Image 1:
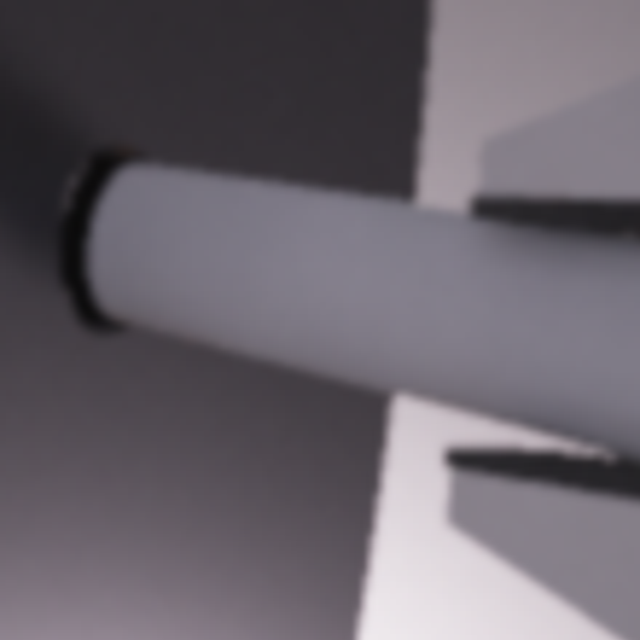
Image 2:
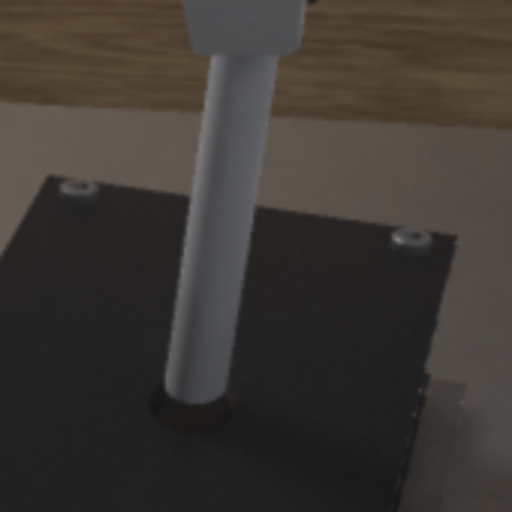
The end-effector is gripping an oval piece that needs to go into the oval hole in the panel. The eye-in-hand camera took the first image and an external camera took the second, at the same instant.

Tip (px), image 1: (130, 242)
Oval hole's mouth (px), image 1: (112, 239)
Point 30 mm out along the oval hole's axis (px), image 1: (370, 253)
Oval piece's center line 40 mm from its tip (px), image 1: (498, 319)
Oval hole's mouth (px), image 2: (192, 402)
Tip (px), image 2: (195, 383)
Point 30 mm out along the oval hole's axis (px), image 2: (225, 164)
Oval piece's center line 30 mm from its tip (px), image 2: (233, 134)
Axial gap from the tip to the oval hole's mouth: 2.6 mm
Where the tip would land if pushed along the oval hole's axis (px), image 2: (193, 402)
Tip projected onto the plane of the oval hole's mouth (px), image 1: (111, 241)

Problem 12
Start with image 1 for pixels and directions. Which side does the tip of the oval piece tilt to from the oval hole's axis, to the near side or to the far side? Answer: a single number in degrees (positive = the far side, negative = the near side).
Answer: 0

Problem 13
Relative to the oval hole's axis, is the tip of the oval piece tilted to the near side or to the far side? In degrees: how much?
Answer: 0°

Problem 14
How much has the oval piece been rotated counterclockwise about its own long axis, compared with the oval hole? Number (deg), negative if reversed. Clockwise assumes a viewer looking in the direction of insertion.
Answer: 1

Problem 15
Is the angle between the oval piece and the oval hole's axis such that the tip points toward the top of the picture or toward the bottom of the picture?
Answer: Up

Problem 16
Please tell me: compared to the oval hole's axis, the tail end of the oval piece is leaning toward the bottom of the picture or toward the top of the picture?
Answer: Down

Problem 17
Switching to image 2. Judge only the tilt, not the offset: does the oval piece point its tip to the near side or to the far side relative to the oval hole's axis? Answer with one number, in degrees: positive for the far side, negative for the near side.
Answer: -5

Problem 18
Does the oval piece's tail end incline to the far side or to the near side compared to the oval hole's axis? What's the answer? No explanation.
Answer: Far side
